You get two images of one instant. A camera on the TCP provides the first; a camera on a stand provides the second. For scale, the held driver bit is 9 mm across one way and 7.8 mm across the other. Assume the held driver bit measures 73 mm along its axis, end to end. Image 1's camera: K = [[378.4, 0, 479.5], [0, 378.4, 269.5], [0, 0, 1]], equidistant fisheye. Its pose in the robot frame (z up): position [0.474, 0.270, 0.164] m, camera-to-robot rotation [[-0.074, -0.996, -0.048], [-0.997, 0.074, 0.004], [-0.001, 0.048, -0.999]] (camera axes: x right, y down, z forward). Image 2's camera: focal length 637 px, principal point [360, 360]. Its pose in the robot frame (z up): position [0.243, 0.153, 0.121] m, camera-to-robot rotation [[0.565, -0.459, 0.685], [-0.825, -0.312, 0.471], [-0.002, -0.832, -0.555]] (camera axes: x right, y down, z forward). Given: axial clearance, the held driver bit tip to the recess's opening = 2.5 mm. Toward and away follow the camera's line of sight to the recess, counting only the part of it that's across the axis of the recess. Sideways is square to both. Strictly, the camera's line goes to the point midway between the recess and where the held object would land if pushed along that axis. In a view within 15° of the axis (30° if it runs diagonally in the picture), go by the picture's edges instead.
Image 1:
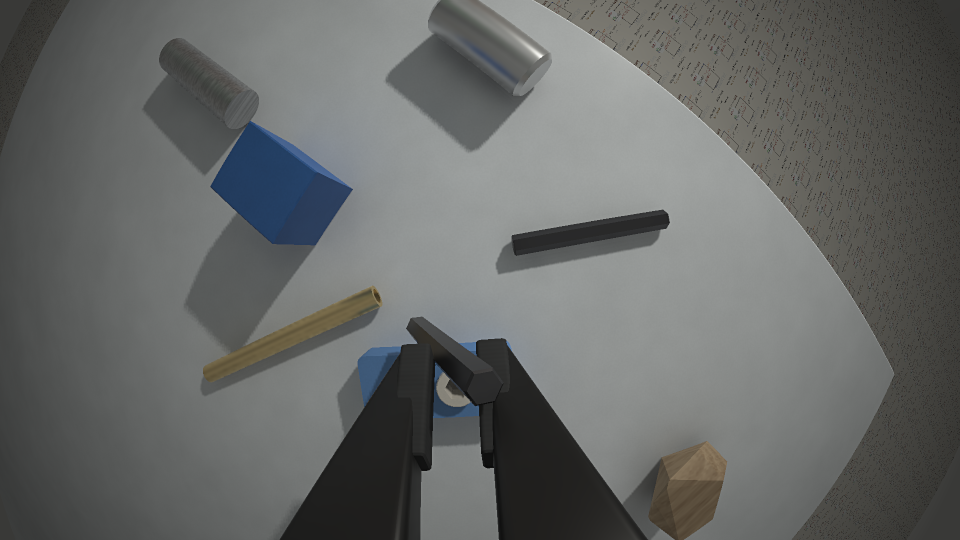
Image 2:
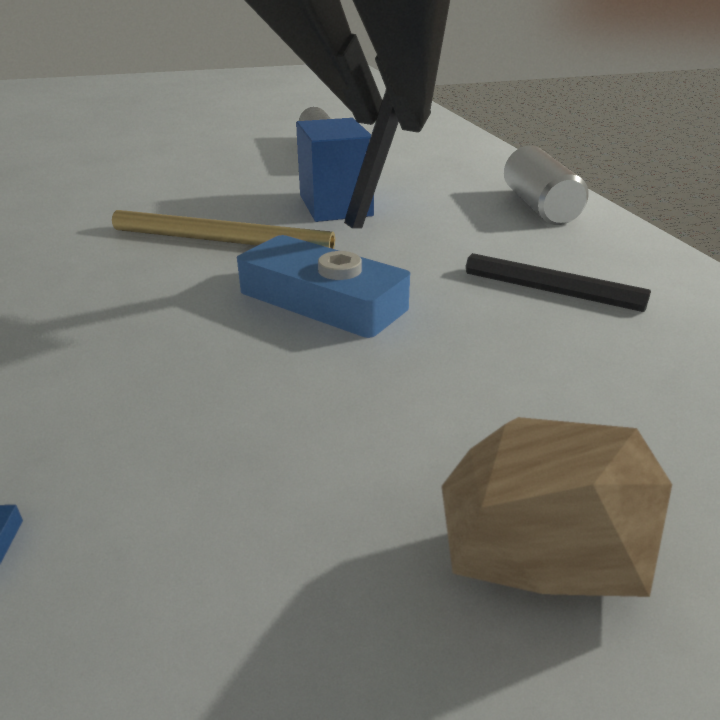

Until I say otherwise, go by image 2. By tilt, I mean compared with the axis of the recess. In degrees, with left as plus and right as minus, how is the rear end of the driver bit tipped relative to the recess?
-16°
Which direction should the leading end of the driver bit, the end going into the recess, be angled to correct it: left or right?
right
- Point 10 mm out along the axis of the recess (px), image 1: [454, 398]
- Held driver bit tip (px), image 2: [353, 223]
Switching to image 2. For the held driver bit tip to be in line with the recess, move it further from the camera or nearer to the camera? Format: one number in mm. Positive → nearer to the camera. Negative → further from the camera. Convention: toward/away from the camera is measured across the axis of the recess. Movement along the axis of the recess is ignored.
29.4
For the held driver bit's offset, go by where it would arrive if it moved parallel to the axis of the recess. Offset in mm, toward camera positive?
-29.4 mm
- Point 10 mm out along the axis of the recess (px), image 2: [339, 234]
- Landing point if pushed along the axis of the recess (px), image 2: [353, 229]
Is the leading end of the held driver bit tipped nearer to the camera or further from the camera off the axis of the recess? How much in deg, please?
13 degrees further
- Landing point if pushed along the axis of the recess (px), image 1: [418, 325]
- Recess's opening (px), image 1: [456, 389]
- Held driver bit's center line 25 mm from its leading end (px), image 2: [370, 170]
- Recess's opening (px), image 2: [339, 259]
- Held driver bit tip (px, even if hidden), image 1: [417, 326]
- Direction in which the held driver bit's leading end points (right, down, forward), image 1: [-0.34, -0.03, 0.94]
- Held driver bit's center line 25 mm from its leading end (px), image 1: [431, 340]
